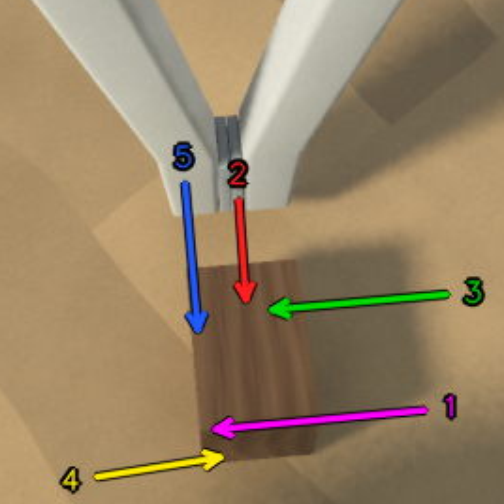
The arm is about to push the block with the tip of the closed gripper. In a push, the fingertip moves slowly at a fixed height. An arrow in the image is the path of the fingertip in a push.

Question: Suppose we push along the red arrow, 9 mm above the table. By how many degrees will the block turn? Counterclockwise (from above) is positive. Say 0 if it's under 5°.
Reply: 0
